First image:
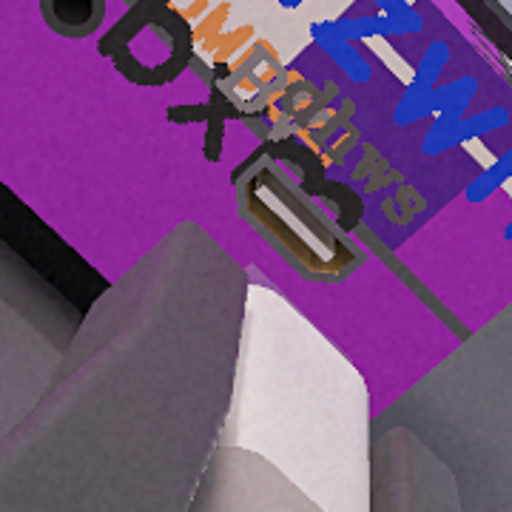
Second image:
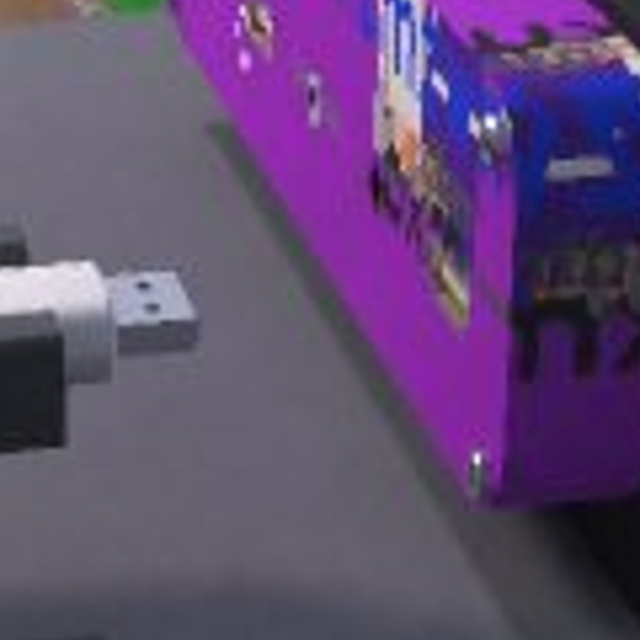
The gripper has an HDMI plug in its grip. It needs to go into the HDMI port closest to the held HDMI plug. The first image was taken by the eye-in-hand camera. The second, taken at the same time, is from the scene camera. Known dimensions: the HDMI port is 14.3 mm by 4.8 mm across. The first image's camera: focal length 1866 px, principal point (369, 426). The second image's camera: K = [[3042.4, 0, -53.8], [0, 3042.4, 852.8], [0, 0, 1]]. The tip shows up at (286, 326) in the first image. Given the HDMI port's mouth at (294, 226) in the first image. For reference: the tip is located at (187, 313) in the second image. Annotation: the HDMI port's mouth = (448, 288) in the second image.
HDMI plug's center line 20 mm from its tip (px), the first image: (278, 414)
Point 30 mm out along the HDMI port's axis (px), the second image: (174, 314)
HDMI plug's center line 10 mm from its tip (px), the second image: (95, 322)
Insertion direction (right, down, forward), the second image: [0.99, -0.11, 0.07]
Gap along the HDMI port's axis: 28.6 mm
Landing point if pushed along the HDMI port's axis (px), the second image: (448, 288)
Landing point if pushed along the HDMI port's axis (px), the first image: (294, 226)
